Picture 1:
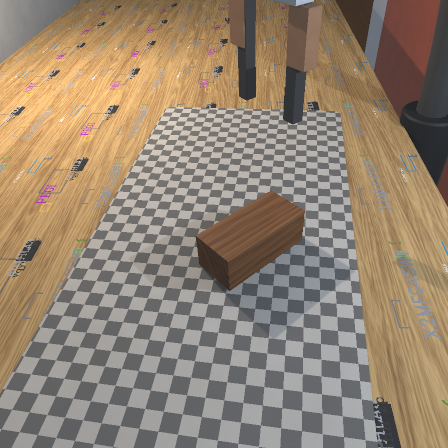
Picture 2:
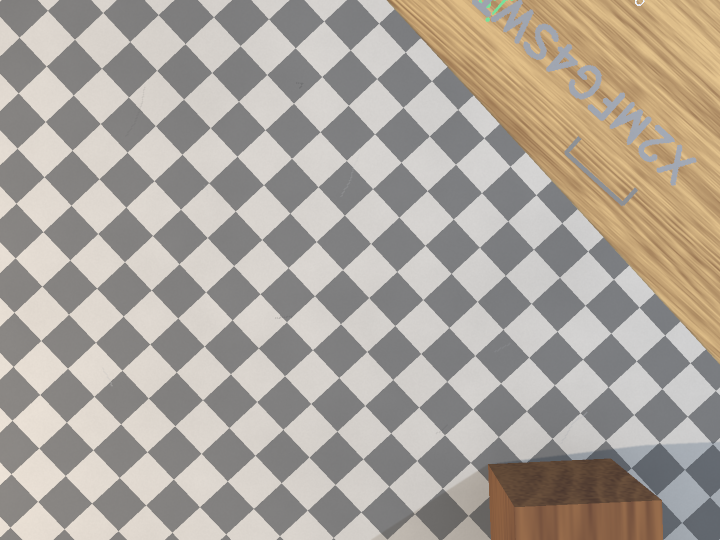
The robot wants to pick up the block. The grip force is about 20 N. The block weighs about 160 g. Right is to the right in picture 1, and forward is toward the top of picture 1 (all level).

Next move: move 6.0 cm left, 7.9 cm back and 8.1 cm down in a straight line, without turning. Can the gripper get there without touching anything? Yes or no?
Yes
